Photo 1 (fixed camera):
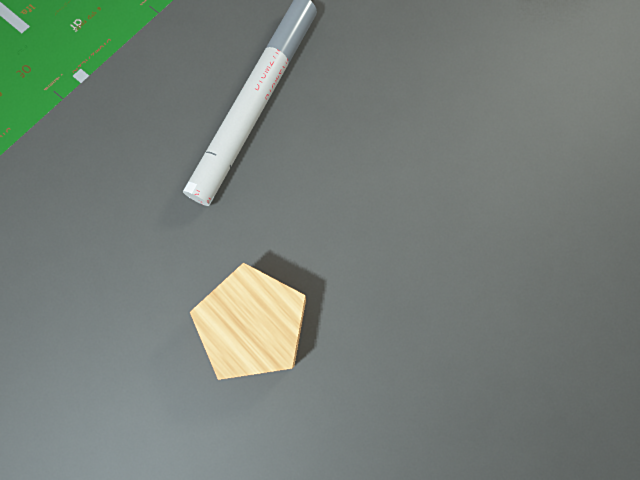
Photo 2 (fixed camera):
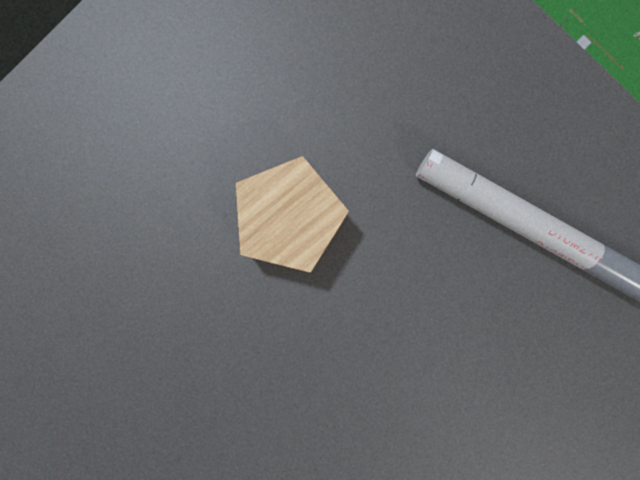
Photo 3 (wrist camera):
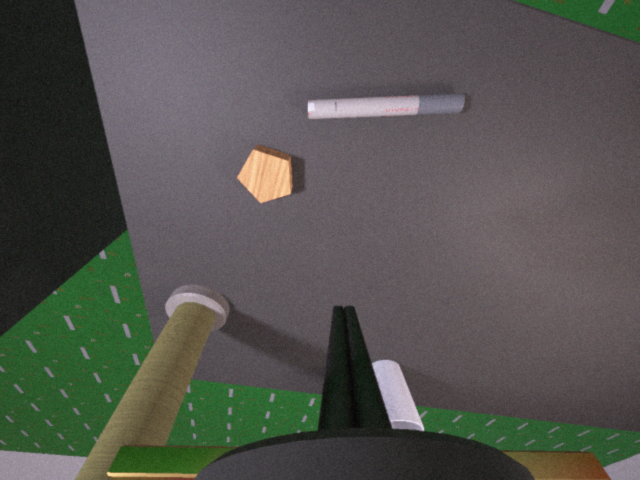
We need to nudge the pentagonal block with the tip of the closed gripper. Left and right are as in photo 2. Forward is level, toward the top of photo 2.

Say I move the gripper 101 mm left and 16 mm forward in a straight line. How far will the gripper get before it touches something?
All the way
